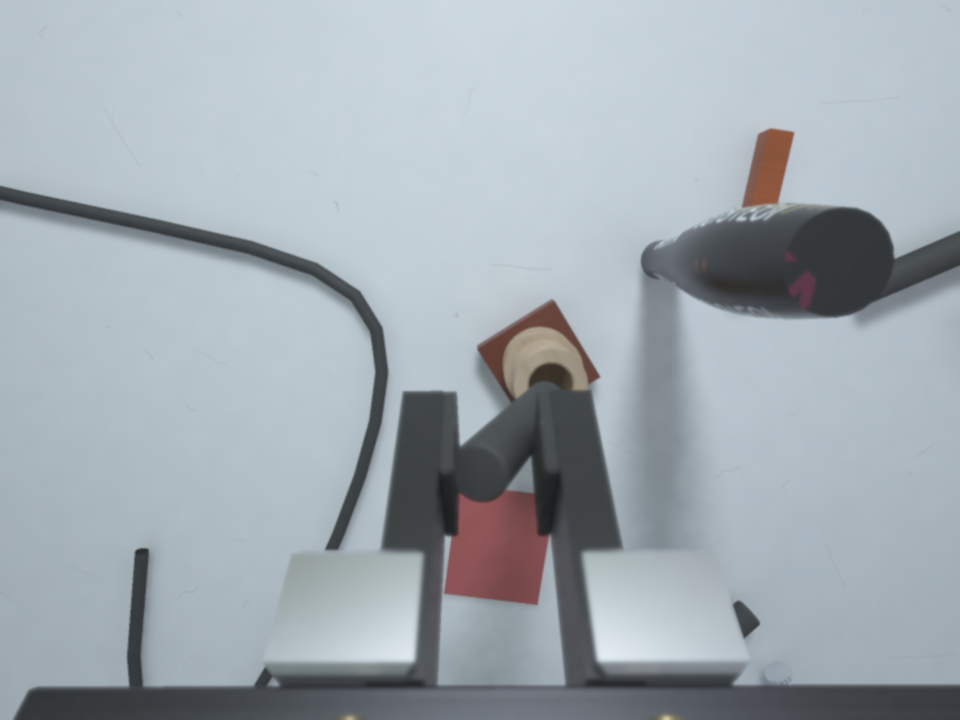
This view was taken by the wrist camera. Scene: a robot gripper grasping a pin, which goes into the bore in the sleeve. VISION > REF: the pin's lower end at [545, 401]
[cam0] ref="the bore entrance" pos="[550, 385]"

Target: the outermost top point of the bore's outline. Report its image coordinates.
[551, 363]
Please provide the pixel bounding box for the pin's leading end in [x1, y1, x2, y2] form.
[528, 383, 563, 418]
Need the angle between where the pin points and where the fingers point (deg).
38°
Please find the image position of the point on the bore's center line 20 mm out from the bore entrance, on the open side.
[560, 404]
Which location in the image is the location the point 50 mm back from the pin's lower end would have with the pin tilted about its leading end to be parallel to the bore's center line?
[579, 478]
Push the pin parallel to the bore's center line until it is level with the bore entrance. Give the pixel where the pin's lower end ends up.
[540, 387]
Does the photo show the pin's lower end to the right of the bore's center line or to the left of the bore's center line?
Left
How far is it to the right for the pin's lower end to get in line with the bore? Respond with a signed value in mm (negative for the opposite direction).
3.0
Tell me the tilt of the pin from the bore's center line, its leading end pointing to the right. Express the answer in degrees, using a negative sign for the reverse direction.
18
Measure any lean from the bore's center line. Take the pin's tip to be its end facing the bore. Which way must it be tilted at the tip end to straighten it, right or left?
left
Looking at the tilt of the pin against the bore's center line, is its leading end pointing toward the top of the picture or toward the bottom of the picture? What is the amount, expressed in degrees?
Down, 1°
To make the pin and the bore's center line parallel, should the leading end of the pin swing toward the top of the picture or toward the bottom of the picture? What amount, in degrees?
Up, 1°
